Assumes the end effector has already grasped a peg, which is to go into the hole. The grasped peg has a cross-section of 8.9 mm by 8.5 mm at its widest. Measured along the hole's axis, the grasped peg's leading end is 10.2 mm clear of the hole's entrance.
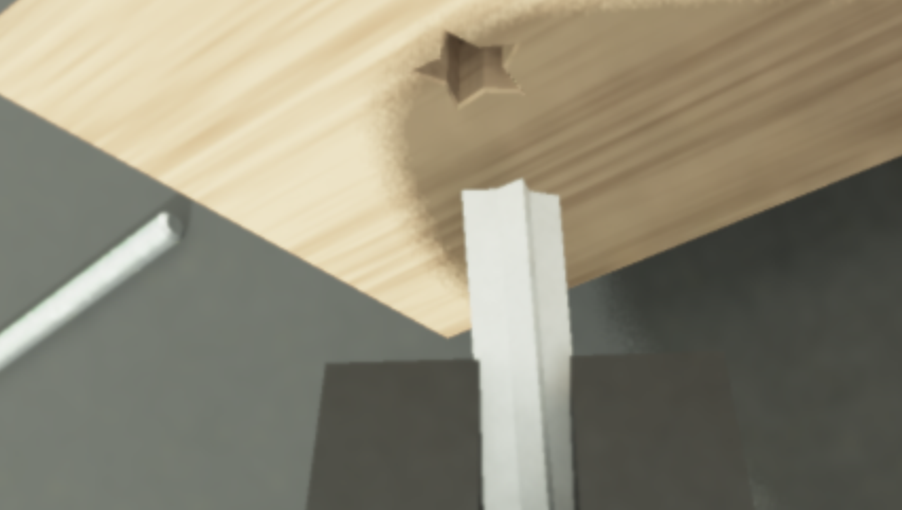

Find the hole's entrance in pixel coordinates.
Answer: (470, 70)

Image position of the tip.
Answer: (506, 199)

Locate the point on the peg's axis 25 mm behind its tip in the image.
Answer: (527, 473)

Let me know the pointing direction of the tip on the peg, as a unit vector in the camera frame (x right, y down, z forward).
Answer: [-0.08, -0.98, 0.18]

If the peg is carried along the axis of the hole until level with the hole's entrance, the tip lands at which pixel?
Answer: (507, 106)

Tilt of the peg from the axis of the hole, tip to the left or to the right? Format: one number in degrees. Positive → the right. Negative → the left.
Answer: -5

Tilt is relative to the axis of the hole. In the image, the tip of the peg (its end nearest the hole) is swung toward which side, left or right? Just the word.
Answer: left

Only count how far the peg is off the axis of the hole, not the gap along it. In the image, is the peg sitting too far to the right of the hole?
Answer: Yes

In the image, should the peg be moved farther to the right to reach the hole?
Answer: No

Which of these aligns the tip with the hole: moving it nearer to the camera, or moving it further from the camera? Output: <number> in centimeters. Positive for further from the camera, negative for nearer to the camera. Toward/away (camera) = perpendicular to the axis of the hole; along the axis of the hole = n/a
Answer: -0.49

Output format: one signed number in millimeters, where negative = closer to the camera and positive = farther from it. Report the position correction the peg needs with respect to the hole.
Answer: -4.9

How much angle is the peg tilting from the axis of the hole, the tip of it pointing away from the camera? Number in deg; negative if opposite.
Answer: -12

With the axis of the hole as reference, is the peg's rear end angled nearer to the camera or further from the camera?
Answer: further

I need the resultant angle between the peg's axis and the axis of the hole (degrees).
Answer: 13°
